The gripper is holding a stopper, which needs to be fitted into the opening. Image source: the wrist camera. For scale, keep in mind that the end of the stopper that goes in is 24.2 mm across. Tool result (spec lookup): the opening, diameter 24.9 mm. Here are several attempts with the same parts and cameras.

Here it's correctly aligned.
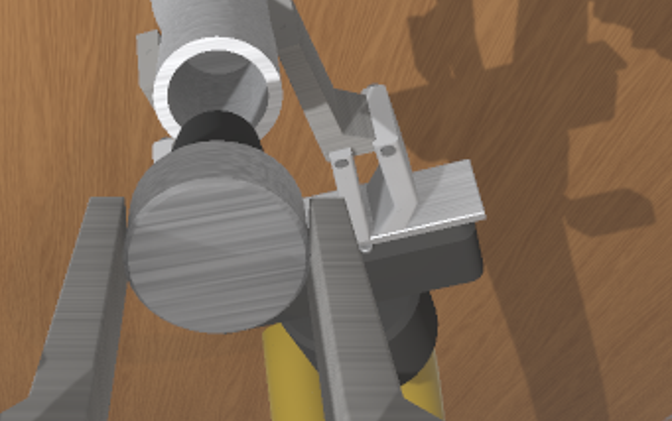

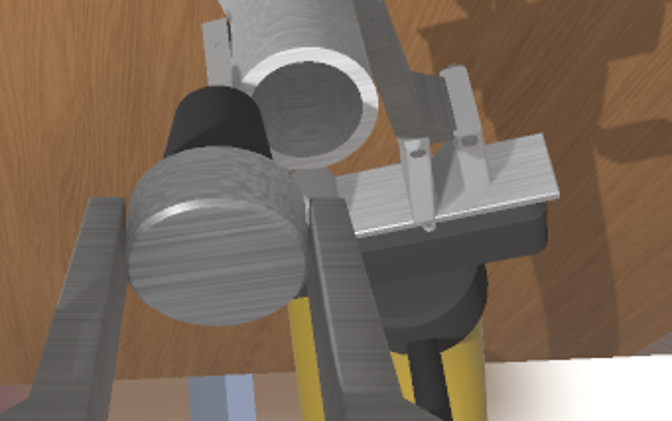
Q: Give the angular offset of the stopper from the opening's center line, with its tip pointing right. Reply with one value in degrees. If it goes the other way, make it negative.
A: 1
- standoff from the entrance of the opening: 2.6 mm

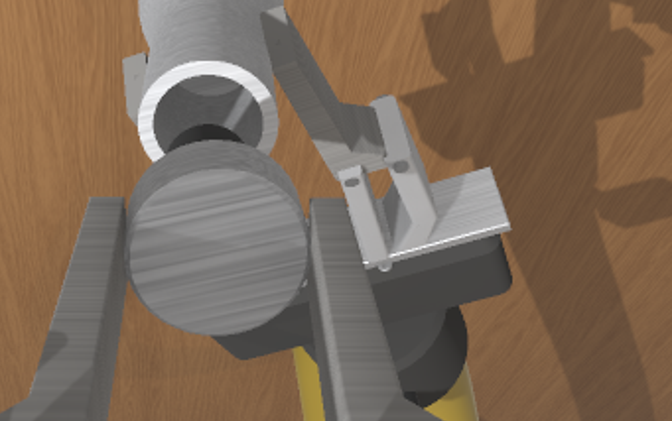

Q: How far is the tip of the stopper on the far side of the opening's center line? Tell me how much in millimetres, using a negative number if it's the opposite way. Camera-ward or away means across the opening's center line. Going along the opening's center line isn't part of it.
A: 6.0

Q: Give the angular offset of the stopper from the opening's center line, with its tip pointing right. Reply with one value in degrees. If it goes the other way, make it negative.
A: -3
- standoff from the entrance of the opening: 7.1 mm

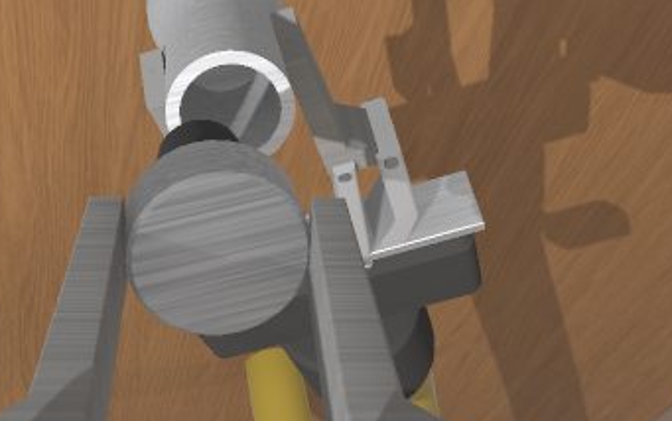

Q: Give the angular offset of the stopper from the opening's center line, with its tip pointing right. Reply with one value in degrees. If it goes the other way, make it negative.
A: -3
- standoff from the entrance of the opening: 23.6 mm
